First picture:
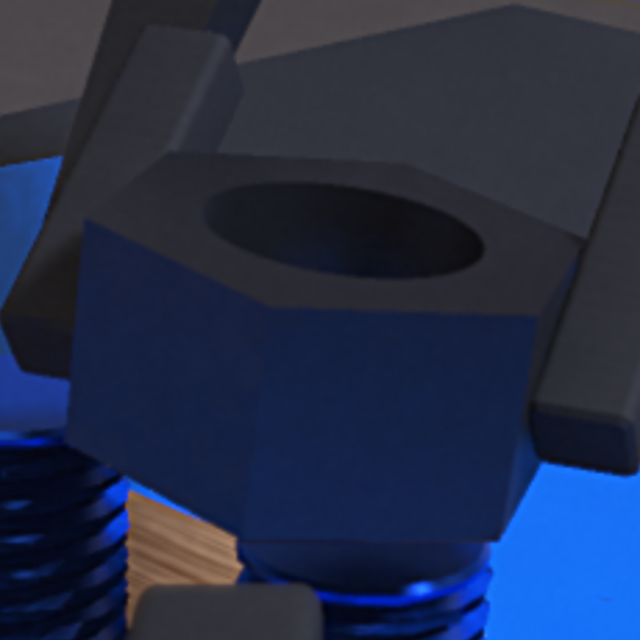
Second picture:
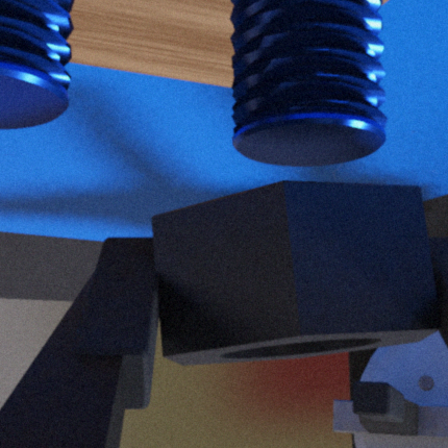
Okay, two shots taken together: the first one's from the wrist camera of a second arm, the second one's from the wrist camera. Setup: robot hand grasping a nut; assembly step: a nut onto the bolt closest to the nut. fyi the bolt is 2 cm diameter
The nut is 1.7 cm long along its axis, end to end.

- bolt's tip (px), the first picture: (365, 537)
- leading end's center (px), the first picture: (314, 448)
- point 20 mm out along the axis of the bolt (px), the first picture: (376, 285)
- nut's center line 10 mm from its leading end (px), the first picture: (331, 321)
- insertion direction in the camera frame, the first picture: [-0.05, 0.90, 0.43]
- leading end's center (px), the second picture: (284, 217)
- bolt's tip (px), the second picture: (309, 146)
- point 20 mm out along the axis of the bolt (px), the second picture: (312, 304)
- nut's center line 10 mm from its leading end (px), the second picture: (293, 293)
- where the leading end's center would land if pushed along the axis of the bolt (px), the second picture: (283, 156)
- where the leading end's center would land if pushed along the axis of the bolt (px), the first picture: (310, 550)
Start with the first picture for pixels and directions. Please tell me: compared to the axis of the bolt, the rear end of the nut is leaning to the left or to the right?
right
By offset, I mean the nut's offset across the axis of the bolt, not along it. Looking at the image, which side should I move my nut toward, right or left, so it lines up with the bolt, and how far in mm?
Right, 4.1 mm
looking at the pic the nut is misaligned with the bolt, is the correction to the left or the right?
to the right
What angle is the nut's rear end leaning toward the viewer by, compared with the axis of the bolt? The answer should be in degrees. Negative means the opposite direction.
1
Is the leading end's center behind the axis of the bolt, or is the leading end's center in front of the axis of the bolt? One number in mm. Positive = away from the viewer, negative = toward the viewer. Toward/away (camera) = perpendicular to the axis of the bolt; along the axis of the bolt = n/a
-3.0
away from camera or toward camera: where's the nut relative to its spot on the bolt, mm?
toward camera, 3.0 mm
